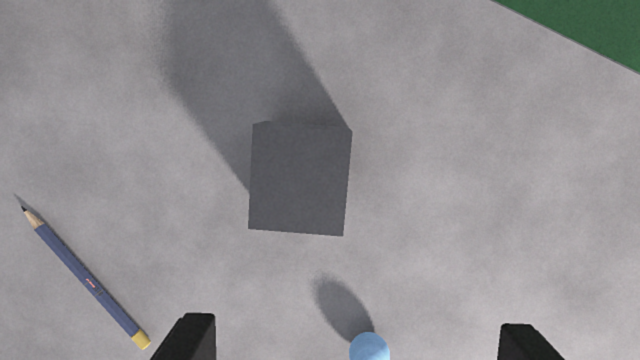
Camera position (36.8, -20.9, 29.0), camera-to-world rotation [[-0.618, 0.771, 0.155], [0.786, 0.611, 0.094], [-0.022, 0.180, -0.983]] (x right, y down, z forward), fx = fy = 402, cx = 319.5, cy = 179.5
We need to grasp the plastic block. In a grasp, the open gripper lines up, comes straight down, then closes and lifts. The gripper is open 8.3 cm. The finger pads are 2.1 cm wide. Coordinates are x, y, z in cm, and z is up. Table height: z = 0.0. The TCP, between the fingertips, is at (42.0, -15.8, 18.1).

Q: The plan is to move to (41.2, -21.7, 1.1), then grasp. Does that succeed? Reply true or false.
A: false

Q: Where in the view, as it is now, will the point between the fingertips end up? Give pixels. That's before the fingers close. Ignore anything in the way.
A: (281, 149)

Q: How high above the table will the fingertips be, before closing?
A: 1.1 cm

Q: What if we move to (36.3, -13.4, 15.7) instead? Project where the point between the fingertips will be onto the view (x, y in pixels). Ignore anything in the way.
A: (512, 232)

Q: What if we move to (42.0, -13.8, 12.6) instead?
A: (382, 304)
